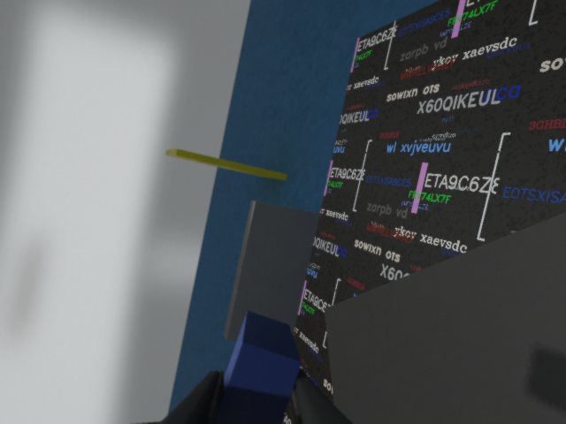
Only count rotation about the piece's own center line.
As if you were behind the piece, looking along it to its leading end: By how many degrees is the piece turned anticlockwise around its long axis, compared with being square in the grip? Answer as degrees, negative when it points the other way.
-20

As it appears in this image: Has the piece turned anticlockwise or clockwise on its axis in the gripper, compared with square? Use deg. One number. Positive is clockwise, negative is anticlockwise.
+20

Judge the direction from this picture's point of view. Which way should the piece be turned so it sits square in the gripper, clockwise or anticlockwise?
anticlockwise
